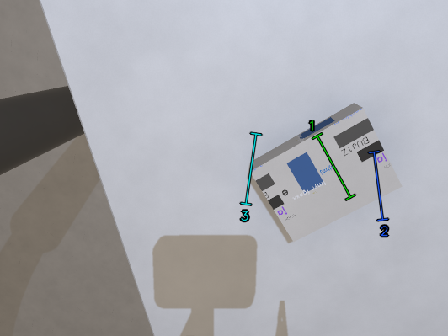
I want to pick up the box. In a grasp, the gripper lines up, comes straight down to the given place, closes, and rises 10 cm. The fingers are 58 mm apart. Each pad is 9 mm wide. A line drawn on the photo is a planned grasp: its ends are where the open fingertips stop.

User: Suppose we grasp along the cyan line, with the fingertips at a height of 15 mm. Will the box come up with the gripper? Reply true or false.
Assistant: false
